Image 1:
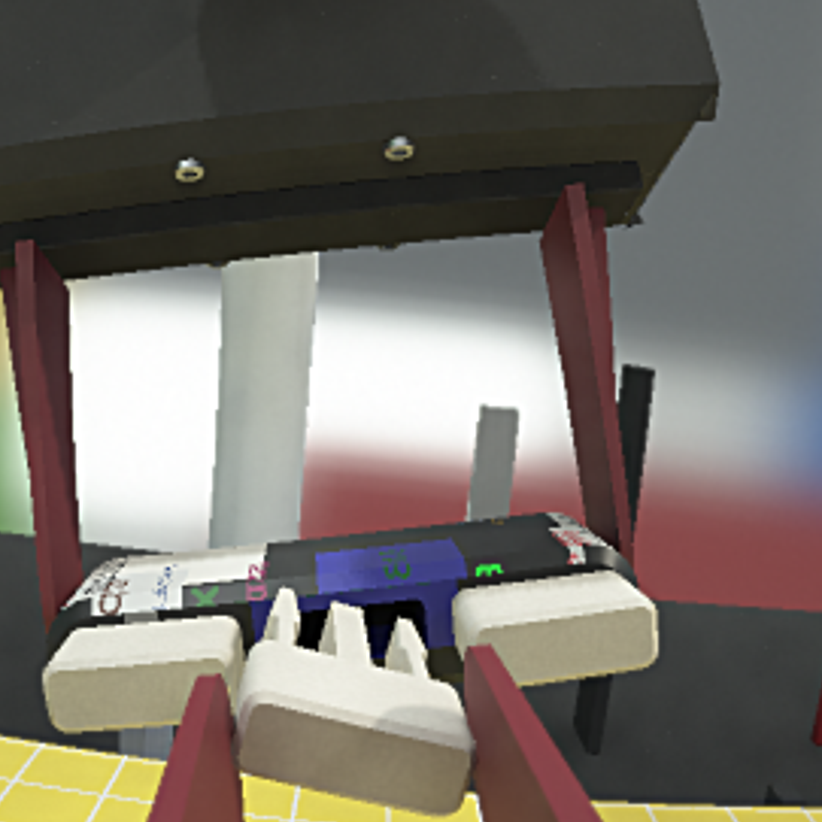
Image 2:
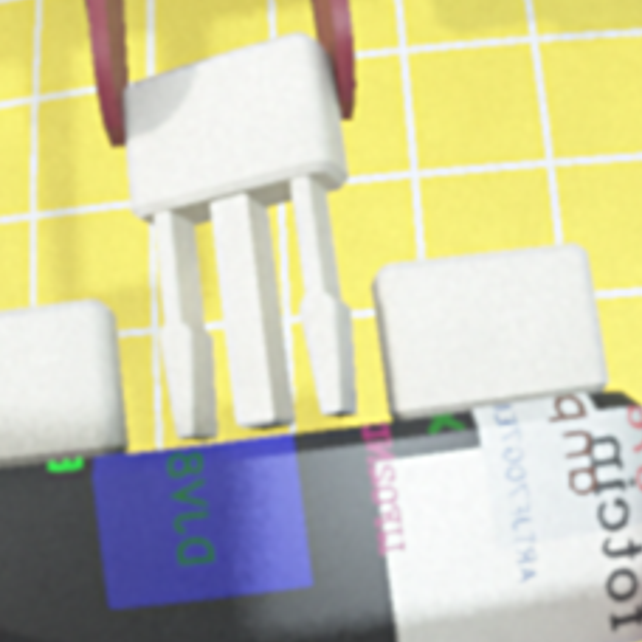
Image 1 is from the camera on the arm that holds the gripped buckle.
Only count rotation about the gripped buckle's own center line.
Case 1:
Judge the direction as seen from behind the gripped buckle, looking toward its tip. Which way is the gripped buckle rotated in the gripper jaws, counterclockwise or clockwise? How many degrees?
22° clockwise
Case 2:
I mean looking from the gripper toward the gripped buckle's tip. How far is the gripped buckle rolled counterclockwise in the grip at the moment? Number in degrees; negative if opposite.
-22
